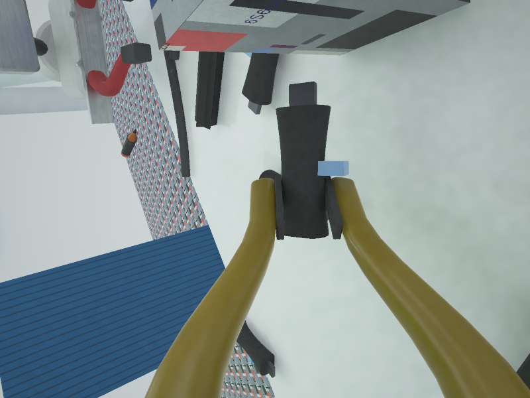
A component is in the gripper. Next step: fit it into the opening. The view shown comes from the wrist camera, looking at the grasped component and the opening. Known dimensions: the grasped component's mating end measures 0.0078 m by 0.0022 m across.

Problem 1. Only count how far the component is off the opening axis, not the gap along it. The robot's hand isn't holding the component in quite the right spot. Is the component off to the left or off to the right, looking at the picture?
It's off to the left.
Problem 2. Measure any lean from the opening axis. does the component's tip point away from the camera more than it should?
yes
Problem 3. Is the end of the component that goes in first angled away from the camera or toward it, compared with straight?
away
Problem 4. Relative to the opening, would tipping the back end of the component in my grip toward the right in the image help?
Yes
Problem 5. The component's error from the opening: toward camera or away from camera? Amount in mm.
Away from camera, 2 mm.
